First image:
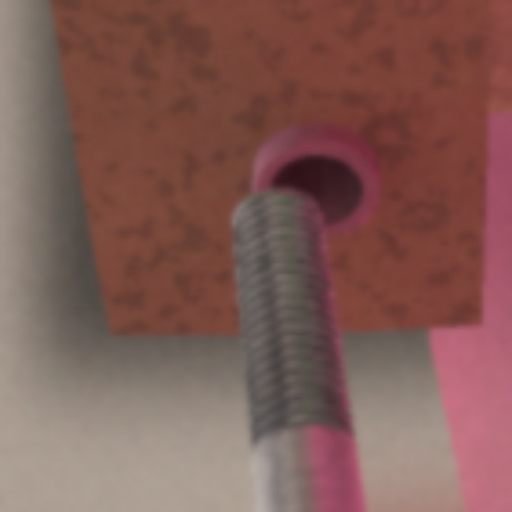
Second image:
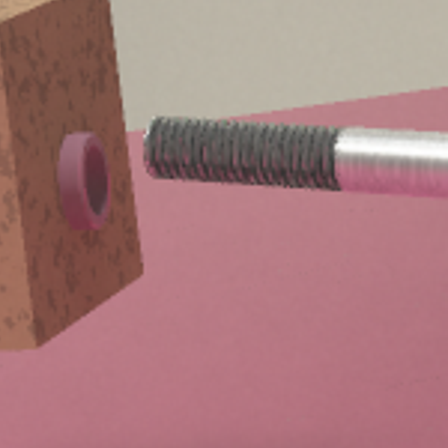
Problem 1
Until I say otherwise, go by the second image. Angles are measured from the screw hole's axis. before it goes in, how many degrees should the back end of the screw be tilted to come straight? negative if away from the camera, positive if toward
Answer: -6°

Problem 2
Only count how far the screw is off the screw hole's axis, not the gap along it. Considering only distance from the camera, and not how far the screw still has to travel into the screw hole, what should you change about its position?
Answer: Move it closer to the camera

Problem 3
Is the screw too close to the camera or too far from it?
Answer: Too far

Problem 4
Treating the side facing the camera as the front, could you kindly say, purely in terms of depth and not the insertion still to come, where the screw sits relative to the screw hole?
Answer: Behind it

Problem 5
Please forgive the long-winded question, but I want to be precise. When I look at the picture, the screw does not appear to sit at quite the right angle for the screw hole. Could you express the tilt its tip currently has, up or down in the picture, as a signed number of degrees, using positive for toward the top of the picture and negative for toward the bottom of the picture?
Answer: +7°

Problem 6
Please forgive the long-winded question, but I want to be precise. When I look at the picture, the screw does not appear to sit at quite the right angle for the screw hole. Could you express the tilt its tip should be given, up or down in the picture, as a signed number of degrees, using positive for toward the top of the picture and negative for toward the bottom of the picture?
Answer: -7°

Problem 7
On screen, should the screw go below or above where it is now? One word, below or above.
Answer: below
